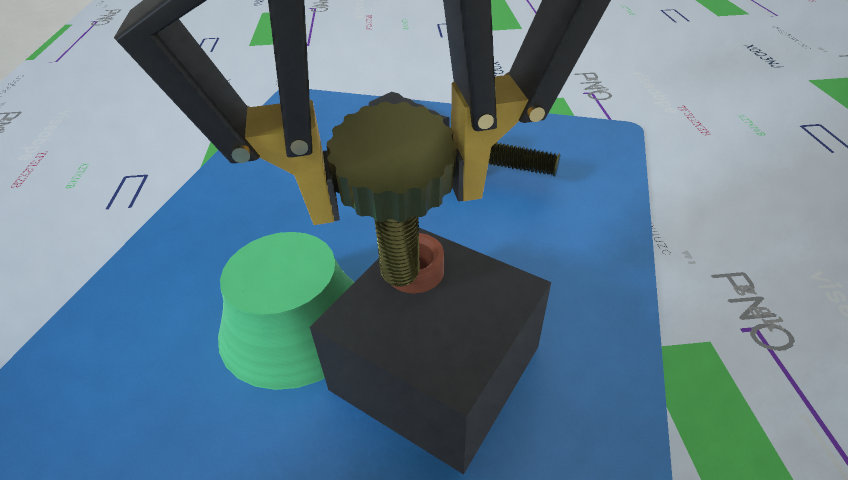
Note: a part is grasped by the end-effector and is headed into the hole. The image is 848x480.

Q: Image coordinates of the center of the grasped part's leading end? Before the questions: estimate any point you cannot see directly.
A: (400, 270)
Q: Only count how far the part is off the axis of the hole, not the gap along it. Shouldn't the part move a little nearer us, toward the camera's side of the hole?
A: No
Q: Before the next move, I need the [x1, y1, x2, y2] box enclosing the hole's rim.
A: [394, 239, 433, 267]
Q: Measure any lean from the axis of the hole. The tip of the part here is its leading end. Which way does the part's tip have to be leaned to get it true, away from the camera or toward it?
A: Toward
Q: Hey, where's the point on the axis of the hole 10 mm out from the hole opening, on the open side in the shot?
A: (412, 235)
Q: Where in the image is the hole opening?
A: (413, 253)
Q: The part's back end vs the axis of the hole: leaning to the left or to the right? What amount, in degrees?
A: Right, 1°
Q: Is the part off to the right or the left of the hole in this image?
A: The left
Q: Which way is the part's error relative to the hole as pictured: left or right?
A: Left
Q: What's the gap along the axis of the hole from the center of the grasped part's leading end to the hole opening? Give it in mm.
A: 2 mm
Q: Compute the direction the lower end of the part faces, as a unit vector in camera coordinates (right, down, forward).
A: [-0.01, 0.58, 0.82]
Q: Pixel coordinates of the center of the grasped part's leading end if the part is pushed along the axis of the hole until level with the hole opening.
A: (400, 273)
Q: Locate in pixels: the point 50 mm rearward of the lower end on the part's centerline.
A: (394, 190)
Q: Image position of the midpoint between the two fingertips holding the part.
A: (395, 195)
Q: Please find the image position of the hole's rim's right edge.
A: (433, 251)
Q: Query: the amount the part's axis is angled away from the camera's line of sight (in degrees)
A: 32°
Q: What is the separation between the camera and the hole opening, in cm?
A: 21.9 cm
